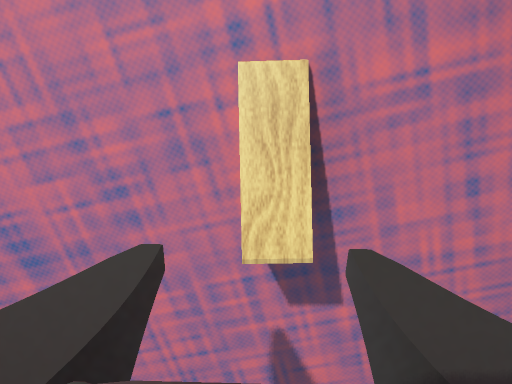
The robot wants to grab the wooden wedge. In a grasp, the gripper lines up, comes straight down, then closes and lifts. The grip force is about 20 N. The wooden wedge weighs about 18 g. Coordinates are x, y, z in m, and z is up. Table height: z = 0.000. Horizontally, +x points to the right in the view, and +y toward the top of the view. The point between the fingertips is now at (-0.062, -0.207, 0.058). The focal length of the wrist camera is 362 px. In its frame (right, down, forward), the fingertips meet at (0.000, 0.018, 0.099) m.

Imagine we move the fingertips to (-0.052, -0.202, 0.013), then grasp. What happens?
It's held firmly, and lifts cleanly.

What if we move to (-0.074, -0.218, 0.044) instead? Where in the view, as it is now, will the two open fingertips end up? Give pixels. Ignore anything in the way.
(141, 263) and (297, 266)

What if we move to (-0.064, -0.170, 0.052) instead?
(147, 115) and (349, 120)

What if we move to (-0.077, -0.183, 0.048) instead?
(109, 163) and (292, 167)

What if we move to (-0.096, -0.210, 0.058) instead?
(45, 264) and (225, 269)

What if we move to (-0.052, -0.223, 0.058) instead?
(206, 305) and (378, 309)

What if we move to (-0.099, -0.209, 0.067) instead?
(12, 281) and (210, 286)
